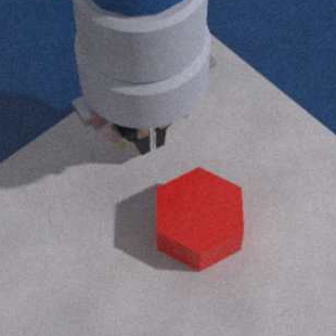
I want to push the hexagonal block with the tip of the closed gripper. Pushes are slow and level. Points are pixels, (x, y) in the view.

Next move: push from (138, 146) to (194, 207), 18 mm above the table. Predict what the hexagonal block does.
It slides along with almost no turn.
